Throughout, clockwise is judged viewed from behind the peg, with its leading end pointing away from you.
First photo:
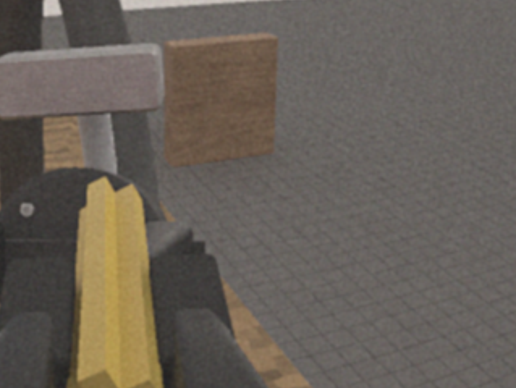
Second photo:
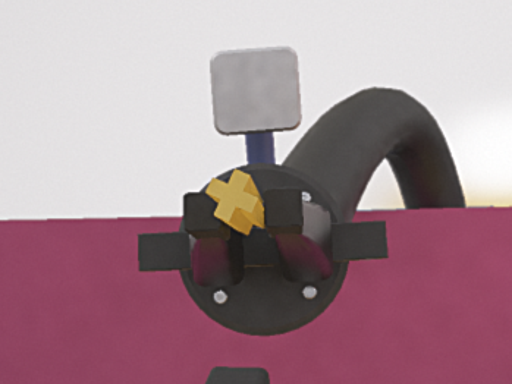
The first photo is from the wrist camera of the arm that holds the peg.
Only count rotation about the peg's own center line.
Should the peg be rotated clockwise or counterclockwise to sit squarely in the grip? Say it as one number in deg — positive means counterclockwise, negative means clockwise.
-27

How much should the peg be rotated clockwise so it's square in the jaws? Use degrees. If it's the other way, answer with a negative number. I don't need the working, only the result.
27
